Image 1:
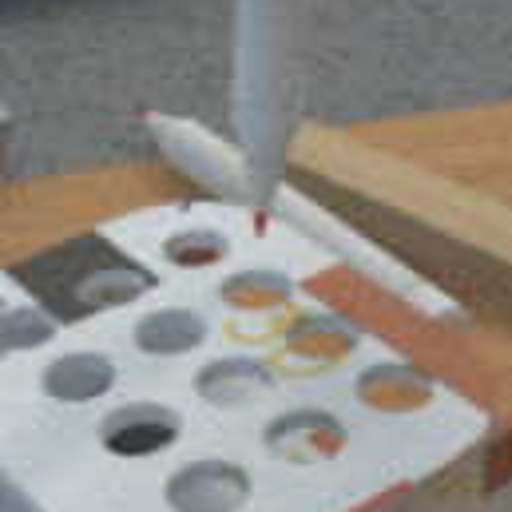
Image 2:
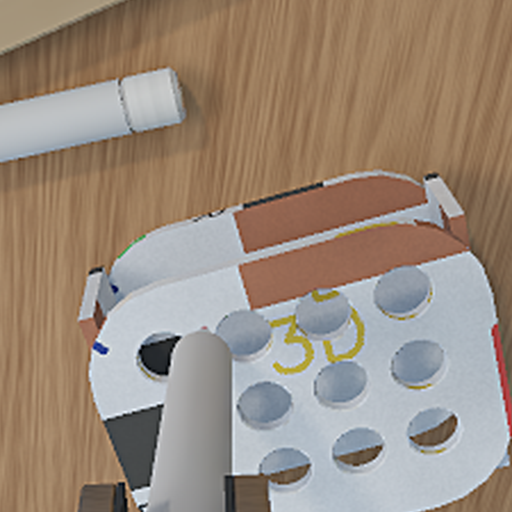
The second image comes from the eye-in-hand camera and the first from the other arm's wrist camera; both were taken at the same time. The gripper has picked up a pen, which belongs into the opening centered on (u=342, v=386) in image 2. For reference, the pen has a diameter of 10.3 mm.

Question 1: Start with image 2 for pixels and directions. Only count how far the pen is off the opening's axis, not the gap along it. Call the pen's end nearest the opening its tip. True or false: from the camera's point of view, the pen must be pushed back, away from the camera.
True

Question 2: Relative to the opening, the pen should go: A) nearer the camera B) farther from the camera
B

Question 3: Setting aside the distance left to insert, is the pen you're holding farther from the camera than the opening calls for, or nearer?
Nearer

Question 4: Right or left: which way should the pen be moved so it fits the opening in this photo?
right

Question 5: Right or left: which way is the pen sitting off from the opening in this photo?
left

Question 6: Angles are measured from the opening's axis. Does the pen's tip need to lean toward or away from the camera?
It needs to lean toward the camera.

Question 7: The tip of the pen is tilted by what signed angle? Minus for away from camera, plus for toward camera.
-8°

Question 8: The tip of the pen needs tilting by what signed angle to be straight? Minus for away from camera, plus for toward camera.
+8°
